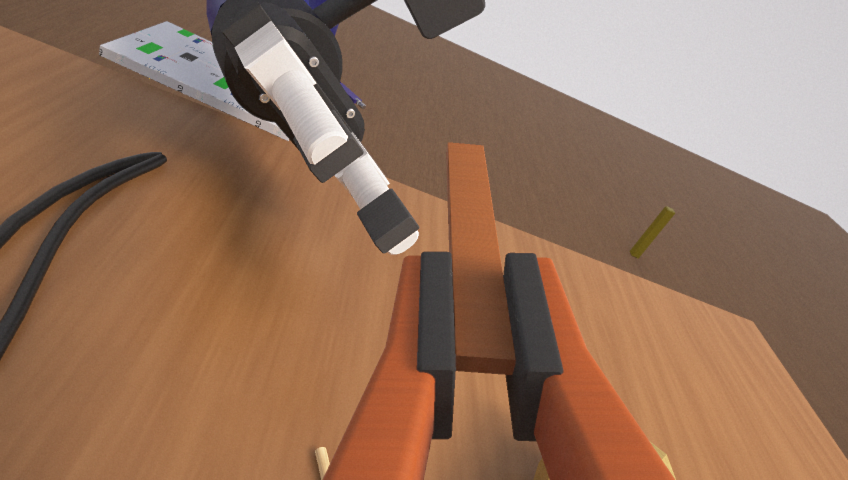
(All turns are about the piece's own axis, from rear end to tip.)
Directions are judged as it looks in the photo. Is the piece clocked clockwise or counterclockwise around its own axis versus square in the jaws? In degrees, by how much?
clockwise, 4.8°
